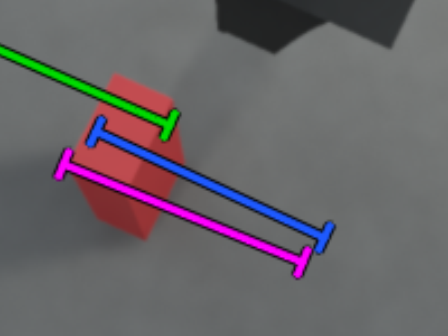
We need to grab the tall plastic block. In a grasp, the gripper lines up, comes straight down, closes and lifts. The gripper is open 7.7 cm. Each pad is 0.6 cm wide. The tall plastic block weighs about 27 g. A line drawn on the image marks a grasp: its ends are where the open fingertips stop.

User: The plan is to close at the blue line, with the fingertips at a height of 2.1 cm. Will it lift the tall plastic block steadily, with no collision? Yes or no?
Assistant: Yes
